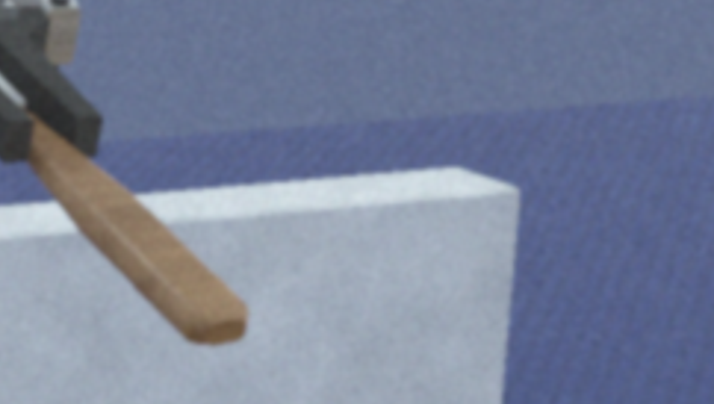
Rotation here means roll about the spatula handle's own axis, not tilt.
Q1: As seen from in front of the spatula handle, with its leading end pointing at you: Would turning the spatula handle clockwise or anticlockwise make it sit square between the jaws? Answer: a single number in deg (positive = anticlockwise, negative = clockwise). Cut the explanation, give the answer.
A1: -4.7
